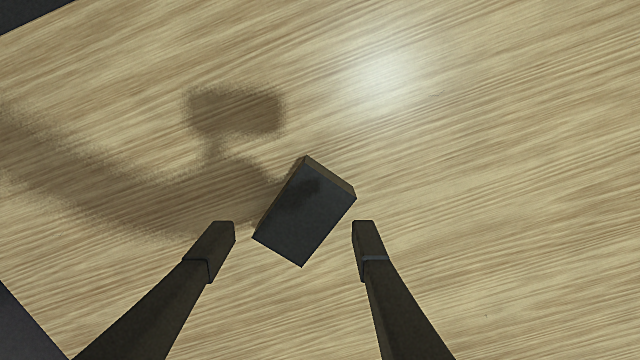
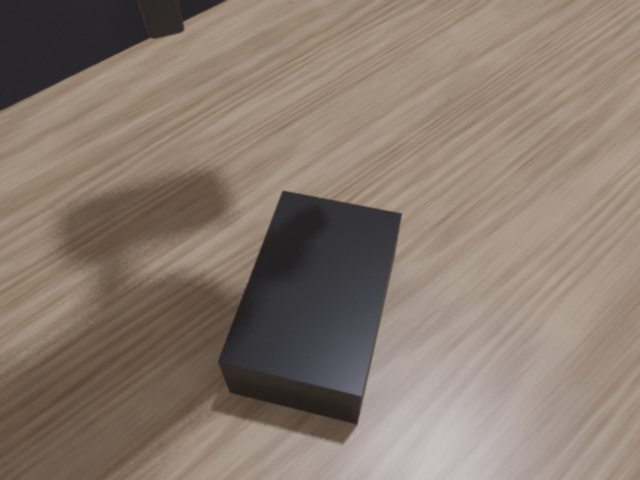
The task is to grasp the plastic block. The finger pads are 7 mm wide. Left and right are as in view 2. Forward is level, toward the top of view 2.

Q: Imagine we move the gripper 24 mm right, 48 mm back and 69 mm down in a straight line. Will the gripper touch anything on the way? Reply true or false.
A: false
